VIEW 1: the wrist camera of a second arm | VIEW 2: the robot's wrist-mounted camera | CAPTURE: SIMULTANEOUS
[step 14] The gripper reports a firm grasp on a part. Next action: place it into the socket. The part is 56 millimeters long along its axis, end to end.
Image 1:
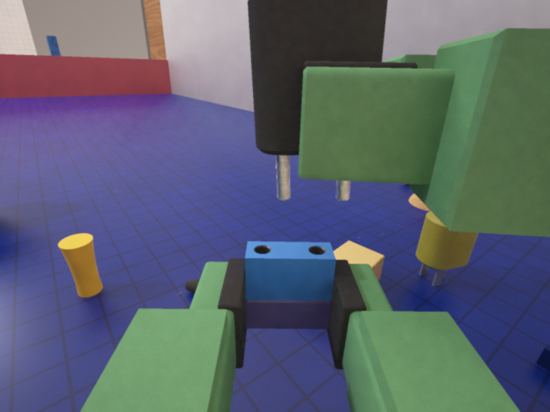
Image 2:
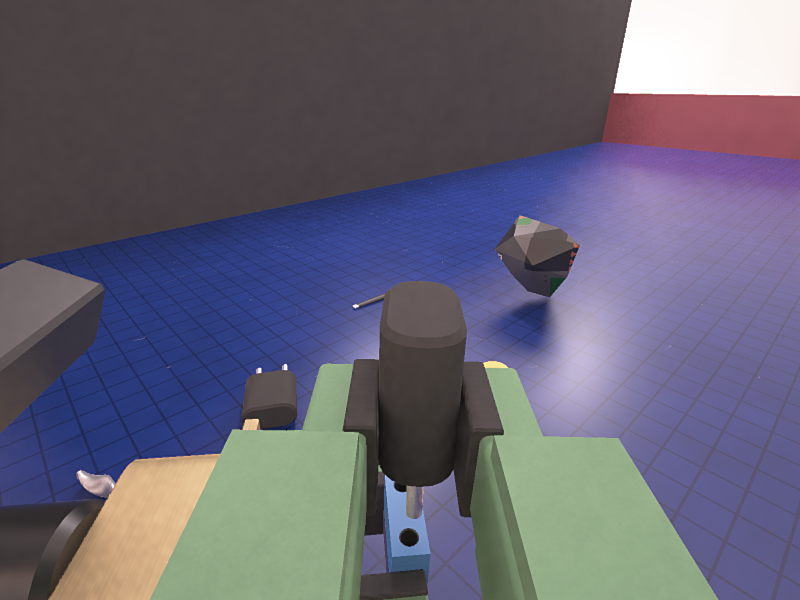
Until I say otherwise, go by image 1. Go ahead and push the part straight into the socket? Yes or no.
No. Swing the part's rear end 3.0° right, pivoting on its leading end. Twist it 7.7° counterclockwise, as seen from its rear end. Move the part 7 mm left and 2 mm to the near side. Then push it straight in.
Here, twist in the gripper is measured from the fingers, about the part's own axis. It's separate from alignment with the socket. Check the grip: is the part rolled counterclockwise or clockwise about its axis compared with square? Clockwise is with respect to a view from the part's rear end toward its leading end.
Clockwise
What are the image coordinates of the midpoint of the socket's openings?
[289, 249]
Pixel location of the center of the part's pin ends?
[312, 198]
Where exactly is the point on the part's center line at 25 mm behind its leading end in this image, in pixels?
[314, 119]
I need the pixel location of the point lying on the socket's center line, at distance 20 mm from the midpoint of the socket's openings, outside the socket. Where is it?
[292, 196]
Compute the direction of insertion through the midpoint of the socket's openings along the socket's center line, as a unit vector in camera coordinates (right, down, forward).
[-0.02, 0.92, 0.39]
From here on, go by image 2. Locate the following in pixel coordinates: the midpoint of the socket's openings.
[405, 509]
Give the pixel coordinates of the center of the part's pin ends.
[413, 485]
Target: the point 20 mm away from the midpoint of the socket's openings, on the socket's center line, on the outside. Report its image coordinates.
[408, 463]
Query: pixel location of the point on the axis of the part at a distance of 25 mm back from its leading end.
[417, 413]
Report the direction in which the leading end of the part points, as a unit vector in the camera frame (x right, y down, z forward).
[-0.02, 0.92, 0.40]
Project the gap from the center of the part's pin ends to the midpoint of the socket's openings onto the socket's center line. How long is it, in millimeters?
19 mm
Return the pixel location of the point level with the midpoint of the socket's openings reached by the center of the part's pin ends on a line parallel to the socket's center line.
[410, 529]
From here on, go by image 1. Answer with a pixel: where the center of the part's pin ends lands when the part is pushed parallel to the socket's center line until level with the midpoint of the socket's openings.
[309, 248]
